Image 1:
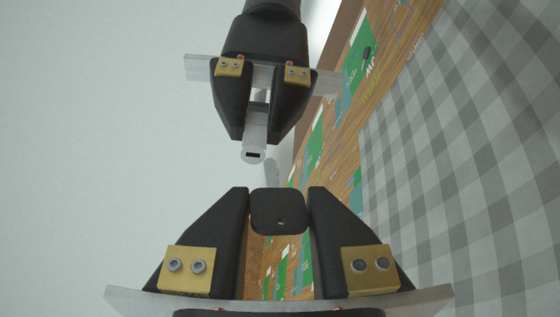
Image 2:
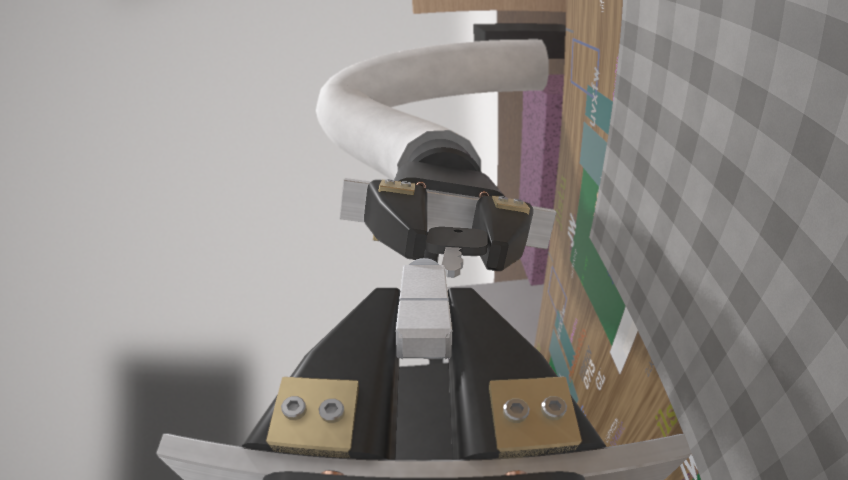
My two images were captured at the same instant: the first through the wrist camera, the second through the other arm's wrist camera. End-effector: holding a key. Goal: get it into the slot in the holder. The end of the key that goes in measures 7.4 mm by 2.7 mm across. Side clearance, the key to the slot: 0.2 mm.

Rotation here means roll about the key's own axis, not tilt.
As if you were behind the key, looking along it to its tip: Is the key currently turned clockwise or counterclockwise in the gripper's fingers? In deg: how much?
7 degrees clockwise

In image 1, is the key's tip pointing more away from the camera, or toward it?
Away

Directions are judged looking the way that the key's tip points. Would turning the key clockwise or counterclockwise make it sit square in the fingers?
Counterclockwise

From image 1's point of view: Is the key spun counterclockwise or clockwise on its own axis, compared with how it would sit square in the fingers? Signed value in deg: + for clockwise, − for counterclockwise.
7
